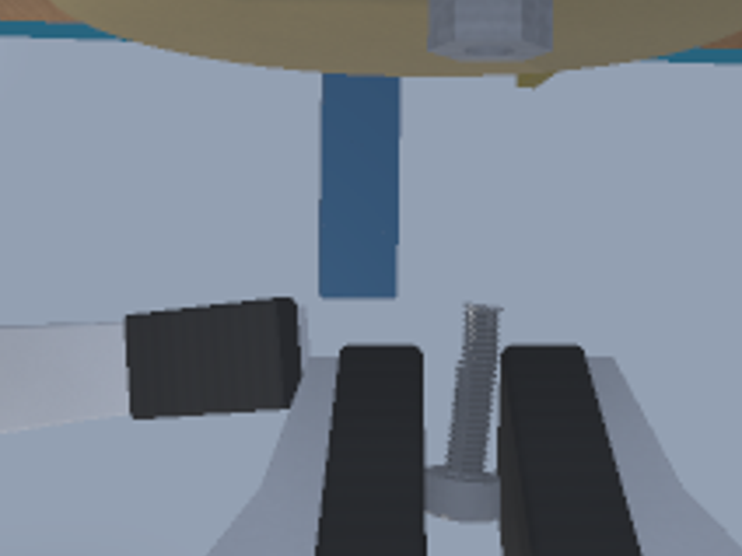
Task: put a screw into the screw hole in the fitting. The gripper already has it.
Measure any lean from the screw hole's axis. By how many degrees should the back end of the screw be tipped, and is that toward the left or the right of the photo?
6°, toward the right.
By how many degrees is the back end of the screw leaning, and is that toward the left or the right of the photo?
6°, toward the left.
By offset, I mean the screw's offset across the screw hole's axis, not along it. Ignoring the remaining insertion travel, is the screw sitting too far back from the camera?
Yes.
